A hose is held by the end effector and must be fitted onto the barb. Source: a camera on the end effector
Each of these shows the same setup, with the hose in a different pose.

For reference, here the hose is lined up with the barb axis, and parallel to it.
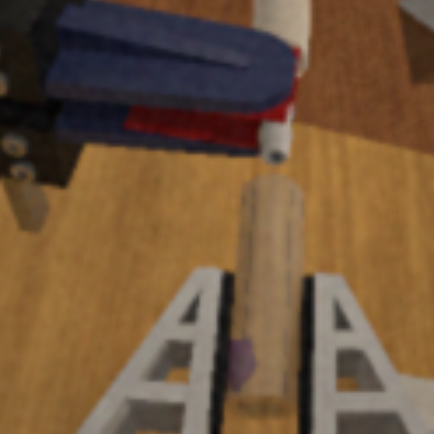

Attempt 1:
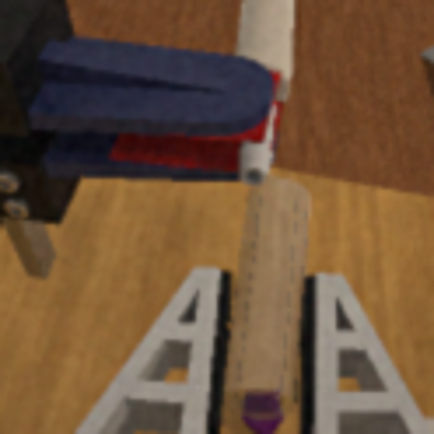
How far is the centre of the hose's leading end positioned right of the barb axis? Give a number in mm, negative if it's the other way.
+4
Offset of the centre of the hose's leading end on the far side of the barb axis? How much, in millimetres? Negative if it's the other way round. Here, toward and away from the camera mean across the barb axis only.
-1
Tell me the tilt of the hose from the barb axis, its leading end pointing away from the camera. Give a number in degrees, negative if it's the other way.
-2
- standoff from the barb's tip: 4 mm

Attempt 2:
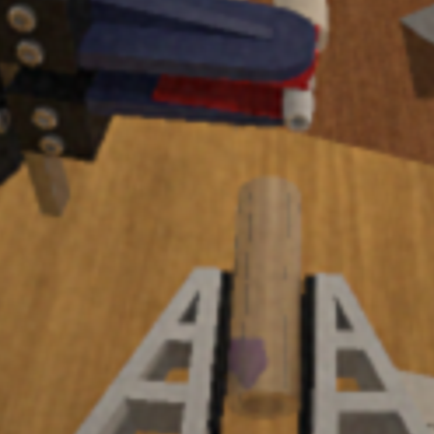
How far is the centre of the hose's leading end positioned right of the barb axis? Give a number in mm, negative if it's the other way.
-4
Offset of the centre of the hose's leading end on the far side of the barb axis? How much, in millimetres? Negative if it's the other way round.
0
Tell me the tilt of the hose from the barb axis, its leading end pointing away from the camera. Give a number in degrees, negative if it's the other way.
0
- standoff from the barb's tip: 16 mm

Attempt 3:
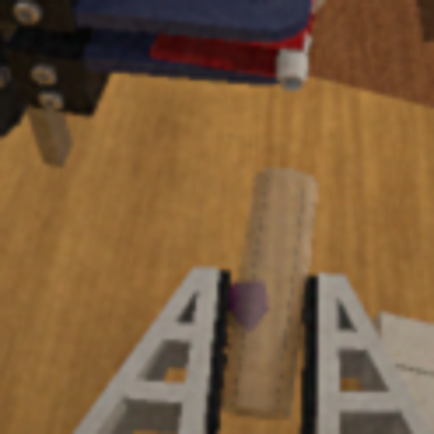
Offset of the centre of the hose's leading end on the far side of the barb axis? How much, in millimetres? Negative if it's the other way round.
-1
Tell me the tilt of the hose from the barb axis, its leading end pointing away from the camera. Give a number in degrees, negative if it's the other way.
-9
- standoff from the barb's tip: 22 mm

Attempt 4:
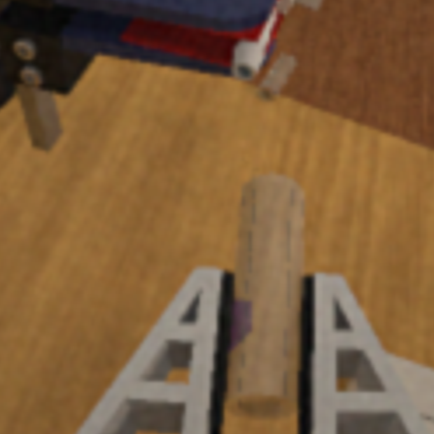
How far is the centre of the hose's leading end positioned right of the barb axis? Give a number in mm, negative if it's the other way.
+10
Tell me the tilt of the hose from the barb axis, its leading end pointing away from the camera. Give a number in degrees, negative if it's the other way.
0
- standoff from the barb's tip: 26 mm

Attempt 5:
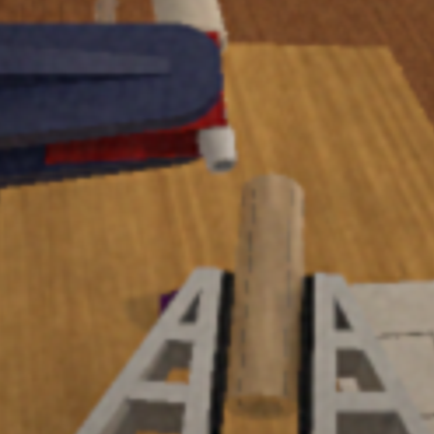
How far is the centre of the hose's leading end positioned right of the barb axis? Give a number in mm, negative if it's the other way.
+7
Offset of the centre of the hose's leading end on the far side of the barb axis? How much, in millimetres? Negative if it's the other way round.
+10
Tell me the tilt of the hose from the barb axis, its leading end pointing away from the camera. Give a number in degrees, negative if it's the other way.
+11
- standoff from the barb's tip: 2 mm

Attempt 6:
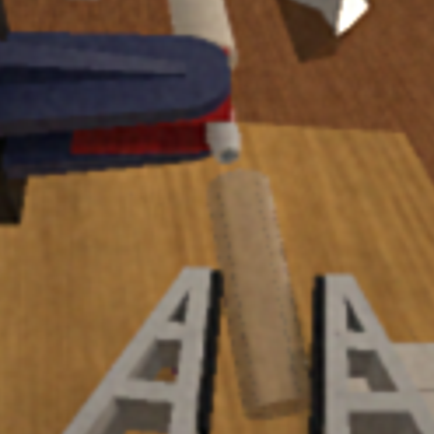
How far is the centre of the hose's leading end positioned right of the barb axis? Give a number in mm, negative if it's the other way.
+1
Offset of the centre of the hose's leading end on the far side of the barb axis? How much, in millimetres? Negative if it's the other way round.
-4
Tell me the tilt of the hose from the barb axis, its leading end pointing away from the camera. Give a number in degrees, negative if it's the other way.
-6
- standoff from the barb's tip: 10 mm

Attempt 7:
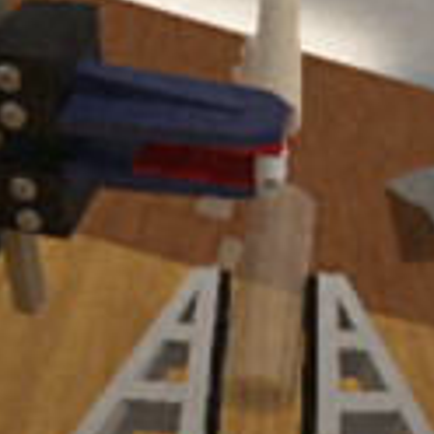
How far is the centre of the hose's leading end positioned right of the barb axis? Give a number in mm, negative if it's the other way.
+2
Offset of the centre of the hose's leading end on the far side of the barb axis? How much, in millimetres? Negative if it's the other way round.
-5
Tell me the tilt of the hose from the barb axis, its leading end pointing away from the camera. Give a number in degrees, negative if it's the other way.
-8
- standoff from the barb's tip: 11 mm
